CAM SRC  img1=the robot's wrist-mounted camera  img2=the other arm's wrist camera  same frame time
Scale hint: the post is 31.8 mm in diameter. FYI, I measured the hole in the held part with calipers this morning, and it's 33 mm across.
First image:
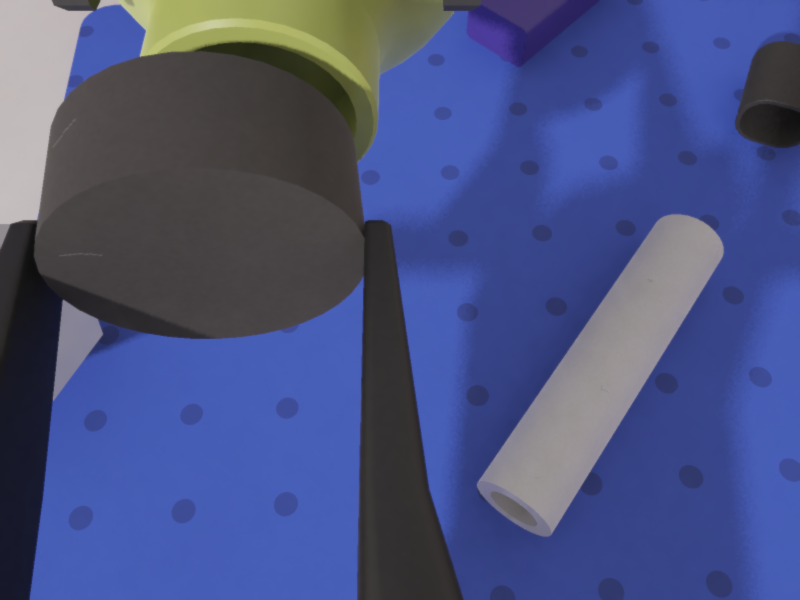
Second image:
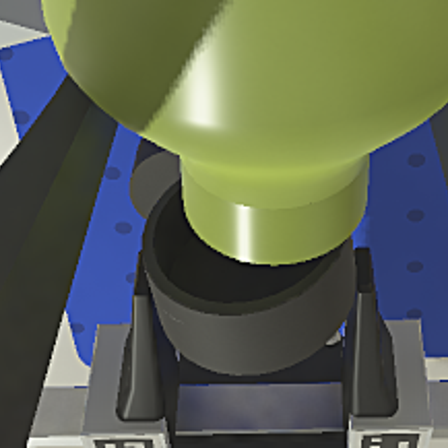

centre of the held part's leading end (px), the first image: (210, 162)
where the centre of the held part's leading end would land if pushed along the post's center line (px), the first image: (217, 120)
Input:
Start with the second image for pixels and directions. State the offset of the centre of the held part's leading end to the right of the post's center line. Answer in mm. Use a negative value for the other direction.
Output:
-5.4
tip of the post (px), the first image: (258, 120)
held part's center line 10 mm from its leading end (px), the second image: (253, 262)
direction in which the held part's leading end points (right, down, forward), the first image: [-0.12, -0.87, 0.47]
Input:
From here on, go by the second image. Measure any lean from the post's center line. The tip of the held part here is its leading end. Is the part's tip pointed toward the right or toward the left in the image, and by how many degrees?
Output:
Toward the left, 7°
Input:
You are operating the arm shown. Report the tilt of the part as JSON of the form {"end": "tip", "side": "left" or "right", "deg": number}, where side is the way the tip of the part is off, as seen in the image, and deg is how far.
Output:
{"end": "tip", "side": "left", "deg": 7}
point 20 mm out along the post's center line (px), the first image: (242, 247)
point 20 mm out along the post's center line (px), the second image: (276, 273)
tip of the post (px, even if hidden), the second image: (275, 194)
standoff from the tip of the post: 7.2 mm
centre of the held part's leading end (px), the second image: (245, 224)
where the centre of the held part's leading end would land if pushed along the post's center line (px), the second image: (244, 194)
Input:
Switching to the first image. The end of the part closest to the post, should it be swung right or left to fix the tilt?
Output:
It should be swung right.
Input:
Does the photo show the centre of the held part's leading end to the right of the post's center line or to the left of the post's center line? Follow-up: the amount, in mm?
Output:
5.2 mm left
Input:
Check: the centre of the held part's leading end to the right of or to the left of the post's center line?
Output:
left
